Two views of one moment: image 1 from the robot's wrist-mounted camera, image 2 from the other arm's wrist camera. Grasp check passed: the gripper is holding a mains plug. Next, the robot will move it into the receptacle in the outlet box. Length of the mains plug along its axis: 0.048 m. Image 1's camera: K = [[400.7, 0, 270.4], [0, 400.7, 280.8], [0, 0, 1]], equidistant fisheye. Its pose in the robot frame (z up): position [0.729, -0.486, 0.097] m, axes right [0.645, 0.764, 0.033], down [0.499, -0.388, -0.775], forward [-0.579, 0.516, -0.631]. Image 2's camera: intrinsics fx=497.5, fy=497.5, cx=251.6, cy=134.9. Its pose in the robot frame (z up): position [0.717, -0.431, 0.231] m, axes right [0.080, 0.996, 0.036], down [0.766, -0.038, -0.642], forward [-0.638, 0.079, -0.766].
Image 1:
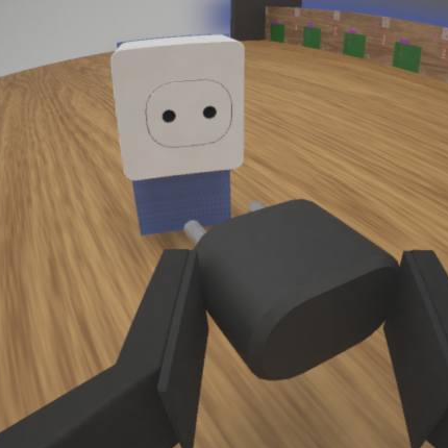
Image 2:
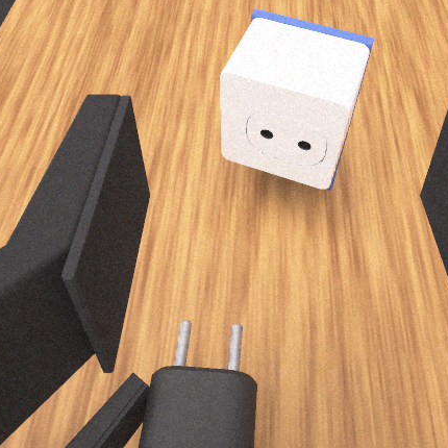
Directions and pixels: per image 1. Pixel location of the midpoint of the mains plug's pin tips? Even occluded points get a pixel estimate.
(223, 216)
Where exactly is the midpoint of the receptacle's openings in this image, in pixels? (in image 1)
(189, 114)
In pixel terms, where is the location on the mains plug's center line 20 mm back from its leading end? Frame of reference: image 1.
(261, 252)
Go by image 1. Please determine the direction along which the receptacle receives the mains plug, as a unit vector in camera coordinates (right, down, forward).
[-0.27, -0.61, 0.74]
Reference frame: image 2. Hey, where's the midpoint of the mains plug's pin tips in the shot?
(211, 323)
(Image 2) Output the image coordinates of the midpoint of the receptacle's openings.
(285, 139)
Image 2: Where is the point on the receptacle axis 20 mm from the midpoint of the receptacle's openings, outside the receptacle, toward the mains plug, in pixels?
(272, 171)
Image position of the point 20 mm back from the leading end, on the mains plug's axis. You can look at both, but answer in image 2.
(204, 381)
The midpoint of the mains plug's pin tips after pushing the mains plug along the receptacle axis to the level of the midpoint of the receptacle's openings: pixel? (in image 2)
(285, 145)
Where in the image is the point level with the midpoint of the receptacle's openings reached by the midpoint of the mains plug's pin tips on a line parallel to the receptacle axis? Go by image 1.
(190, 122)
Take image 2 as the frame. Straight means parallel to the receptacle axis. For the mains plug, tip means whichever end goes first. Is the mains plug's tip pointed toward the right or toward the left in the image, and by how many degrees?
Toward the left, 16°
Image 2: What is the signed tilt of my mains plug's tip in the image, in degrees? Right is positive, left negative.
-16°
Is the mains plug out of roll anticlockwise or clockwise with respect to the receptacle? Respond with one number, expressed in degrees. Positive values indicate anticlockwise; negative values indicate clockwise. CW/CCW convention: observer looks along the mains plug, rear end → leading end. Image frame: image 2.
2
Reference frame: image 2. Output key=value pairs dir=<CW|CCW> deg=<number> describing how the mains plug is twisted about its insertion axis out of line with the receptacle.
dir=CCW deg=2
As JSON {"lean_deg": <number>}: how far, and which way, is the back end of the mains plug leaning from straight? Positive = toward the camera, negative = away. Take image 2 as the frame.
{"lean_deg": 4}
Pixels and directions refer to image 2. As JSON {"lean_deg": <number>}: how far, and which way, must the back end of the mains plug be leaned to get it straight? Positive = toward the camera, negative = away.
{"lean_deg": -4}
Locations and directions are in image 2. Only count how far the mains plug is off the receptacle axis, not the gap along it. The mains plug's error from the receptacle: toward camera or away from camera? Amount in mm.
Away from camera, 4.2 mm.
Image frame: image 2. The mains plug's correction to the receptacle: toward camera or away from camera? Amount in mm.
Toward camera, 4.2 mm.
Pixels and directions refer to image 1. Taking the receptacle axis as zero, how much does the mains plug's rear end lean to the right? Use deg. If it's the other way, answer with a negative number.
16
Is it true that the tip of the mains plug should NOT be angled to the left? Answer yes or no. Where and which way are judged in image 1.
yes
